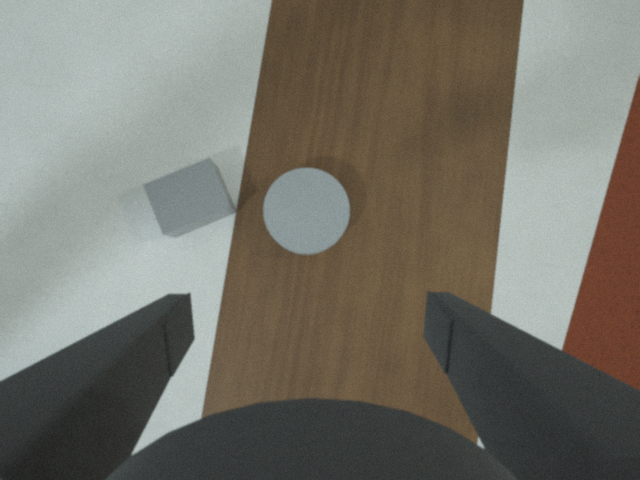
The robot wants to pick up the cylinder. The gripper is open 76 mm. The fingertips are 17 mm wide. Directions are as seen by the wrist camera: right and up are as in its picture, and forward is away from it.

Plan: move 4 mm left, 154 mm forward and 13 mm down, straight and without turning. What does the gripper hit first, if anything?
The table

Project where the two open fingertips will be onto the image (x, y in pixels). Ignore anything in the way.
[259, 290] and [360, 289]

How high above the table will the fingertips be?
-3 mm

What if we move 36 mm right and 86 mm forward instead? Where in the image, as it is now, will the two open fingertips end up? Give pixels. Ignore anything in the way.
[310, 284] and [444, 283]

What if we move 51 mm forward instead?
[231, 293] and [393, 292]
